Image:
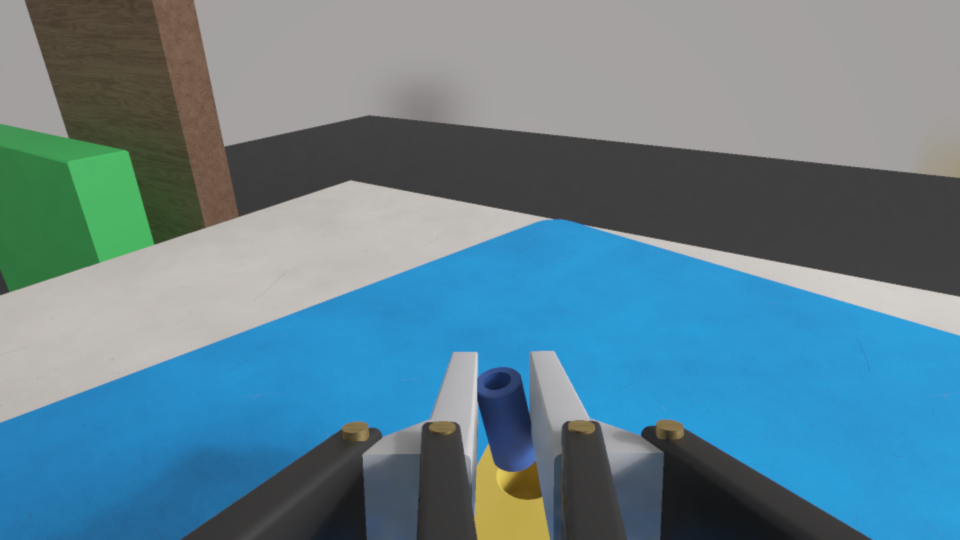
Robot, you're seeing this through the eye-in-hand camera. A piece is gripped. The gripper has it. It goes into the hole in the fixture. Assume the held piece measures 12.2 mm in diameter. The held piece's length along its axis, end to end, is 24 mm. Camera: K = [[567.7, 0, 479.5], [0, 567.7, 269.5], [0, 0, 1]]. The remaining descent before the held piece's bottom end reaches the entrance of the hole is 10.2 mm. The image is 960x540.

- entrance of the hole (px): [526, 476]
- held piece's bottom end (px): [515, 454]
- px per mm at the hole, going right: 3.6
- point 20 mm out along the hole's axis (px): [527, 419]
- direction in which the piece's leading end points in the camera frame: [0.21, 0.89, 0.42]
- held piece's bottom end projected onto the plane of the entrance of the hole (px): [514, 483]
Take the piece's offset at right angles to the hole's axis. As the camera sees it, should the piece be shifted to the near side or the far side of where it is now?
the far side
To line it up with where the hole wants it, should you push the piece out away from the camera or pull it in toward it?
Push out
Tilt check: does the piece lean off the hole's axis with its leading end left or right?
right
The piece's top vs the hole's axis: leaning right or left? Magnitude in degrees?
11° left
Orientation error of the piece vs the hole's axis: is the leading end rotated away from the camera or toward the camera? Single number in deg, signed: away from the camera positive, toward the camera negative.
1
